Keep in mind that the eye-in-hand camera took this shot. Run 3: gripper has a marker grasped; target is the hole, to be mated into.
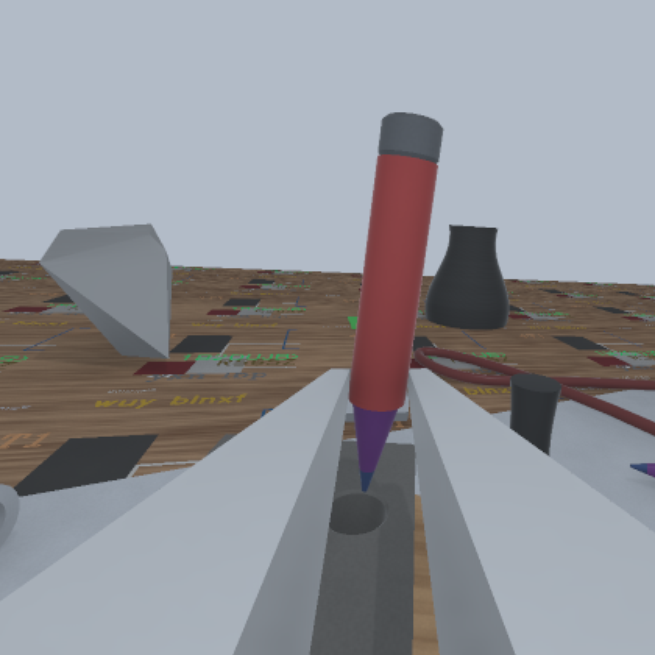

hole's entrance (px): [355, 510]
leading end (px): [364, 490]
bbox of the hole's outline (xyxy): [324, 490, 386, 532]
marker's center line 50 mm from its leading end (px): [390, 292]
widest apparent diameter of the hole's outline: 62 px
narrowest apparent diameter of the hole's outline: 41 px
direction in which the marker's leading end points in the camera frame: [-0.14, 0.98, 0.13]
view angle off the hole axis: 53.5°
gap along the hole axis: 4 mm
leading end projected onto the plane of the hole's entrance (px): [363, 503]

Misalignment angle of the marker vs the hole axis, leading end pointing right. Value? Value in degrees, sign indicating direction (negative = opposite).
-4.1

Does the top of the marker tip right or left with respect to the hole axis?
right

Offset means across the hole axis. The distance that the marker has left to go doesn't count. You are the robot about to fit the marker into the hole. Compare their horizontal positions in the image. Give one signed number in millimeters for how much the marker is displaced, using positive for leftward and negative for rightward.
-2 mm

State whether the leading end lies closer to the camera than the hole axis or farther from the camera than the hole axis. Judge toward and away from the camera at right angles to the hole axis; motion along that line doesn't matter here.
farther

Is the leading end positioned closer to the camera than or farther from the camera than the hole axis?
farther
